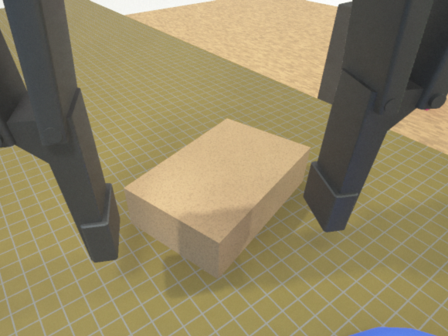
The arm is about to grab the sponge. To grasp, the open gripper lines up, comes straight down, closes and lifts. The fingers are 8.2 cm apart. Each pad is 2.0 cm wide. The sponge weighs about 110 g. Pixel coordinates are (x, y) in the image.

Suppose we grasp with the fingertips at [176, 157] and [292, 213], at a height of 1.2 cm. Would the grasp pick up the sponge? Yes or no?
Yes
